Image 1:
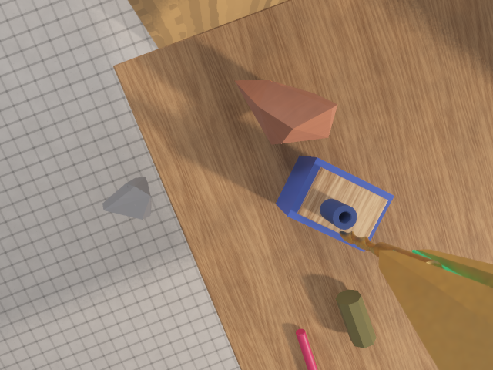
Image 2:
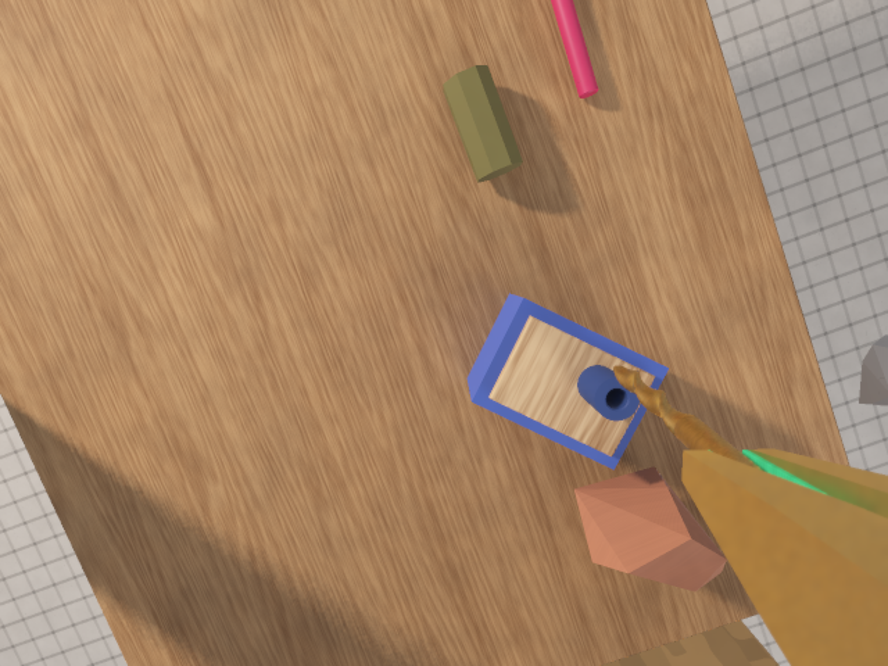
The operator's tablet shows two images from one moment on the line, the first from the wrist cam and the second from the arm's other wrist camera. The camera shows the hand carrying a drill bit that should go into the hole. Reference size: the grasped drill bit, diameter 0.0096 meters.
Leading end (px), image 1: [344, 234]
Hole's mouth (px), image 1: [345, 217]
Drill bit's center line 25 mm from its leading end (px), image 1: [357, 239]
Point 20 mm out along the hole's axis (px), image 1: [356, 223]
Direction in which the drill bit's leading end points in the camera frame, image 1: [-0.02, 0.02, 1.00]
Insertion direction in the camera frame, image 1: [-0.06, -0.12, 0.99]
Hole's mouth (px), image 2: [617, 399]
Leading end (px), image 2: [622, 371]
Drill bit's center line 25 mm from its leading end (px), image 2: [645, 391]
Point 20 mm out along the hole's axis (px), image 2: [632, 410]
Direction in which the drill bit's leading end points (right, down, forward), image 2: [-0.02, -0.25, 0.97]
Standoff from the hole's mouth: 3 mm
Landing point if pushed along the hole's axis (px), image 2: [620, 370]
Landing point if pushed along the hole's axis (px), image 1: [343, 233]
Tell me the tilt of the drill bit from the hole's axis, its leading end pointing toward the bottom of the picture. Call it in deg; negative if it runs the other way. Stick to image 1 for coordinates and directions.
8.1
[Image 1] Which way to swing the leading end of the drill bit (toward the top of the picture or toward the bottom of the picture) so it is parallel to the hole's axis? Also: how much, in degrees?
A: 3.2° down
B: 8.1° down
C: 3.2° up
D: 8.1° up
D
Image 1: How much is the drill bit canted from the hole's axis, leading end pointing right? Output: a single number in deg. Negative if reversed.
2.6
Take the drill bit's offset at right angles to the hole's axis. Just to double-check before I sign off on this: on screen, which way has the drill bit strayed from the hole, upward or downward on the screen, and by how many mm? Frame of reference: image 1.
Downward, 13 mm
